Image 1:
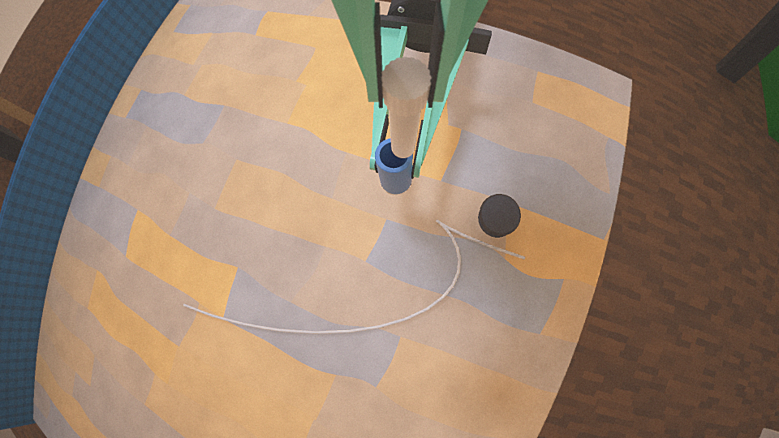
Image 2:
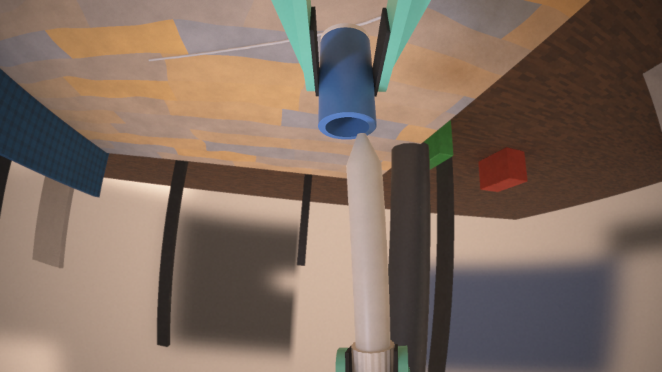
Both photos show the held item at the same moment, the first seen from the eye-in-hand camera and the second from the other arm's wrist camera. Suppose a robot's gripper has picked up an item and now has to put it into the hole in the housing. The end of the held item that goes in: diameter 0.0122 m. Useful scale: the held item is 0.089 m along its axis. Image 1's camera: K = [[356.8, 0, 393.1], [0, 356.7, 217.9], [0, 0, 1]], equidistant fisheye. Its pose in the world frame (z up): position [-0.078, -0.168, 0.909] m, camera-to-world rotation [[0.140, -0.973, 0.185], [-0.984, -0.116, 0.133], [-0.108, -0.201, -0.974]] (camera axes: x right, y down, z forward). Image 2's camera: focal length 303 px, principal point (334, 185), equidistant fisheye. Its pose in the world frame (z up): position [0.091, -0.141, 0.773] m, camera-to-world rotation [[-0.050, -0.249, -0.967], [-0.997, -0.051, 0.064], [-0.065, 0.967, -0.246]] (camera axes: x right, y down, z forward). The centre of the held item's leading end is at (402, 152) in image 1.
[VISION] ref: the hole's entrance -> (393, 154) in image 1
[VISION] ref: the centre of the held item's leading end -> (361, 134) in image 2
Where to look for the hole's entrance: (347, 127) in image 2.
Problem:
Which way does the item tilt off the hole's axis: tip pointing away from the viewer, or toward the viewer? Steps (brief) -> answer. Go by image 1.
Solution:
If it were straight, the item would be seen about 23° from end-on
It's seen about 15° from end-on
Its rear end leans 23 - 15 = 8° toward the viewer, so its tip points away from the viewer
Answer: Away
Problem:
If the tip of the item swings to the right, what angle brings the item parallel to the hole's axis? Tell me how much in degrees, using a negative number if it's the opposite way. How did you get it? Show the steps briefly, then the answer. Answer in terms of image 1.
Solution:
Tip at (402, 152)
50 mm back along its center line: (404, 120)
If it were straight, that would be at (401, 104)
The difference has a component of 1.7 px to the right
At about 2.45 px/mm, that's 1.7 / 2.45 = 0.7 mm
Its rear end leans asin(0.7 / 50) = 1° that way, so its tip points to the left
Answer: 1
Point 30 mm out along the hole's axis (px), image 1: (391, 130)
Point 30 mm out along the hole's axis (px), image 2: (348, 210)
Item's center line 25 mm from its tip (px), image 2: (366, 205)
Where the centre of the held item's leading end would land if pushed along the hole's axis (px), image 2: (361, 126)
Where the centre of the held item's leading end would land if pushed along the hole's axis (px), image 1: (403, 154)
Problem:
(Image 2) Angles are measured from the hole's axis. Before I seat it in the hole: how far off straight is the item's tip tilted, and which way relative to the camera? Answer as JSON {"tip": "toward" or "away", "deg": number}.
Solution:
{"tip": "toward", "deg": 8}
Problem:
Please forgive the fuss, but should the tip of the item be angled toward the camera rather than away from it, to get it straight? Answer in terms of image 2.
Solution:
No
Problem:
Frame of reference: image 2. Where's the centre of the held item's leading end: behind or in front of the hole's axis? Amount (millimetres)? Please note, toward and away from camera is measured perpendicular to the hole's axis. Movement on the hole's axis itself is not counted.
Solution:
In front, 0.7 mm
